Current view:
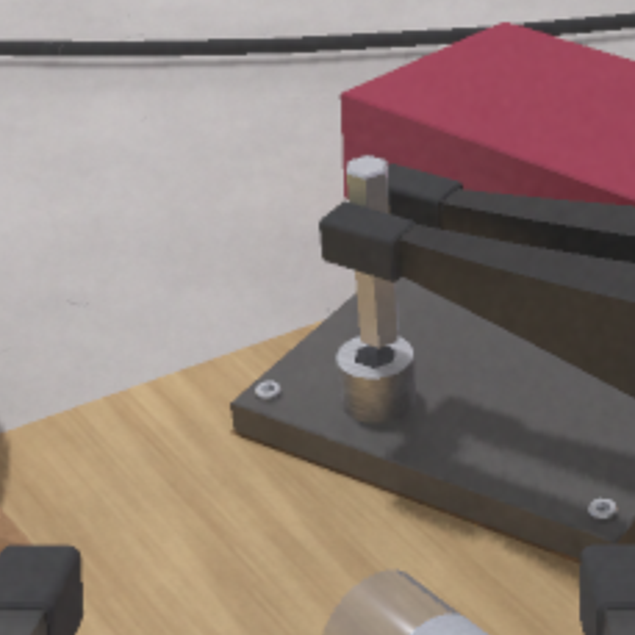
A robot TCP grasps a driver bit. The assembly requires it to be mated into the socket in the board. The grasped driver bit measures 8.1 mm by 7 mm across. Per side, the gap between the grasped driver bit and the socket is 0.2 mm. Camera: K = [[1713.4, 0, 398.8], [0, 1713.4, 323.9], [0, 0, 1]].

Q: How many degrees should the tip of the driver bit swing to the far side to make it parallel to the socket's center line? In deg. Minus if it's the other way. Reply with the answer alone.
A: 0

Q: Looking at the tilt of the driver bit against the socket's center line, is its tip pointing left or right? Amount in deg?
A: 0°

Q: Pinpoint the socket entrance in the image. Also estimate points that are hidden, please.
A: (375, 355)

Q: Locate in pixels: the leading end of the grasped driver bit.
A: (380, 337)

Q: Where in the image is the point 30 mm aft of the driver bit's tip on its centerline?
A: (369, 201)

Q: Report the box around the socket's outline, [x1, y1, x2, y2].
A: [355, 343, 395, 368]

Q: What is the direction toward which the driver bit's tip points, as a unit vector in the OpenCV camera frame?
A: [0.06, 0.82, 0.57]

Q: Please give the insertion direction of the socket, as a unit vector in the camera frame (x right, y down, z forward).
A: [0.06, 0.82, 0.57]

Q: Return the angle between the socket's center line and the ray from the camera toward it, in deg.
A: 55°

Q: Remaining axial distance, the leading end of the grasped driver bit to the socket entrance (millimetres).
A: 4.0 mm

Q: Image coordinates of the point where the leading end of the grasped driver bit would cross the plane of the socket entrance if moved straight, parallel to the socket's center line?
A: (381, 354)

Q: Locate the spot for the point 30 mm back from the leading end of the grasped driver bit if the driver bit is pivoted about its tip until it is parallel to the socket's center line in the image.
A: (369, 201)
